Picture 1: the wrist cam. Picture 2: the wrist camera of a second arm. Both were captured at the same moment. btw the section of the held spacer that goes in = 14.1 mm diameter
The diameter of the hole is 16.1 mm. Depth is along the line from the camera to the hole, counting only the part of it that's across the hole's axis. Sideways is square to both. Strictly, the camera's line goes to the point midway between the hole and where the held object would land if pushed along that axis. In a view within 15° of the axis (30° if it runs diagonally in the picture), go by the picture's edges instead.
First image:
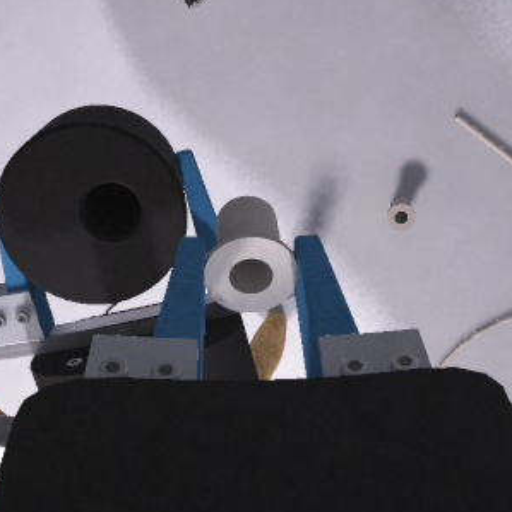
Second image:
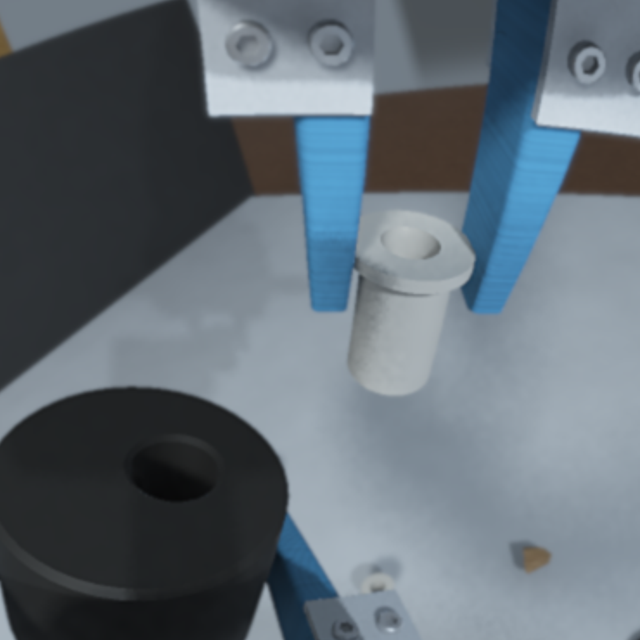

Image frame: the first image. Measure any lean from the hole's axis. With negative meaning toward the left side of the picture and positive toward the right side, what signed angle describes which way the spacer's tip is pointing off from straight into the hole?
+7°
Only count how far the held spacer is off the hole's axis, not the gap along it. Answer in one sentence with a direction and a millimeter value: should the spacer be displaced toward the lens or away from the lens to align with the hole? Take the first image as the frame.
It should be displaced 1.7 mm away from the lens.
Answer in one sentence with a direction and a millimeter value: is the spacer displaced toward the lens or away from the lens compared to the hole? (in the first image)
It is displaced 1.7 mm toward the lens.
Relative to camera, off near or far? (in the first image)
Near
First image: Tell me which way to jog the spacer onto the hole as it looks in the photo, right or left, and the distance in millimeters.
Left, 33.5 millimeters
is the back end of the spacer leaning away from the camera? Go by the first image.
yes
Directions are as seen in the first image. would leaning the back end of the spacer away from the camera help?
no
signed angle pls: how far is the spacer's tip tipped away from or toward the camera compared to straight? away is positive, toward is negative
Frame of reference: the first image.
-10°
